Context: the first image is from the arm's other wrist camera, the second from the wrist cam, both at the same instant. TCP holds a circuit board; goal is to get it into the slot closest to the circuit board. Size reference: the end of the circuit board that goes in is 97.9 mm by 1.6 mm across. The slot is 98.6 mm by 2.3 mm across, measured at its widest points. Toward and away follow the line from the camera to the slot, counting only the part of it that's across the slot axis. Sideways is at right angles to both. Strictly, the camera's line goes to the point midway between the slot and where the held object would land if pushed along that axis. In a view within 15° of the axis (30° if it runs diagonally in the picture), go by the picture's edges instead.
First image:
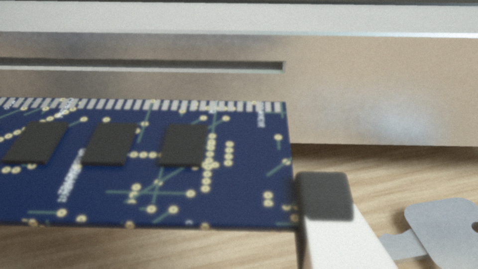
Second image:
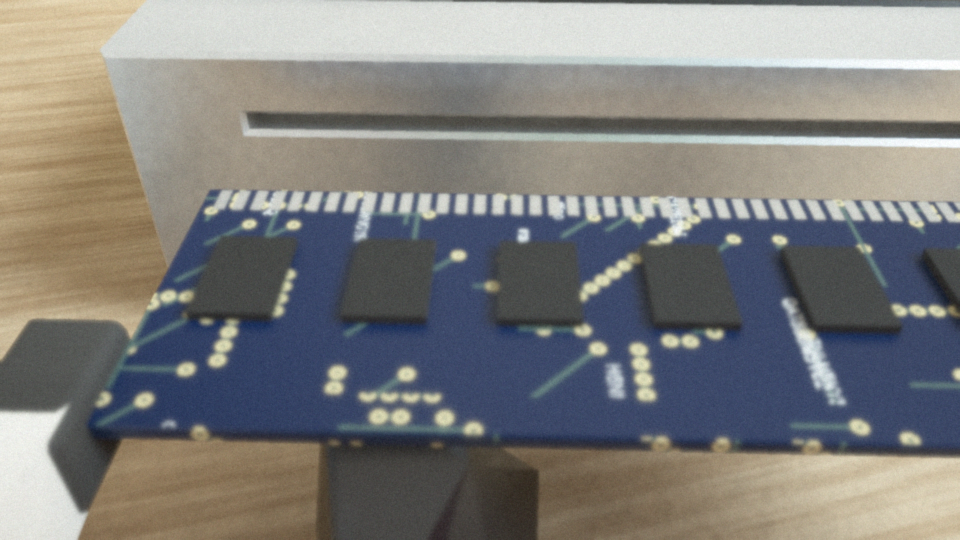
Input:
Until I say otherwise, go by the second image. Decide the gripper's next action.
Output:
It's lined up and straight, so guide it straight in.
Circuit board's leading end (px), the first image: (64, 100)
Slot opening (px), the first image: (87, 64)
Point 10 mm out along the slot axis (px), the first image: (74, 85)
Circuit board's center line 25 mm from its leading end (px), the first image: (11, 181)
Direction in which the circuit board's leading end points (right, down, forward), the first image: [0.03, -0.63, 0.78]
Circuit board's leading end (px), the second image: (652, 201)
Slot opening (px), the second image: (634, 129)
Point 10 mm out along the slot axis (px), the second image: (645, 171)
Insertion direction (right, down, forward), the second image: [0.03, -0.63, 0.78]
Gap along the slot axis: 0.016 m
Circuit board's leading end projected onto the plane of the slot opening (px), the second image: (634, 129)
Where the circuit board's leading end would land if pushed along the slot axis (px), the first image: (87, 64)
